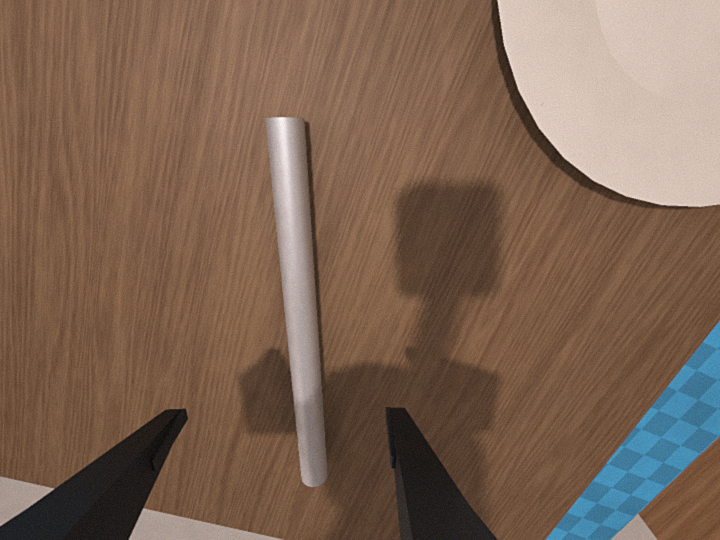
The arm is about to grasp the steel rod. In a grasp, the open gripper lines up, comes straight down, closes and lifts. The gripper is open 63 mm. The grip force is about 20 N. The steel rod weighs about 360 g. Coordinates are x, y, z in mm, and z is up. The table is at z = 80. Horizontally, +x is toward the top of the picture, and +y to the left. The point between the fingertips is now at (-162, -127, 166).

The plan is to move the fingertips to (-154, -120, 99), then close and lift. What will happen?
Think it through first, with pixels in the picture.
Open fingertips: (231, 300) and (360, 300)
Their height above the table: 19 mm
Way in: clear.
Between the pads: nothing. They close 3 mm short of it.
Answer: The fingers miss it, and close on air.
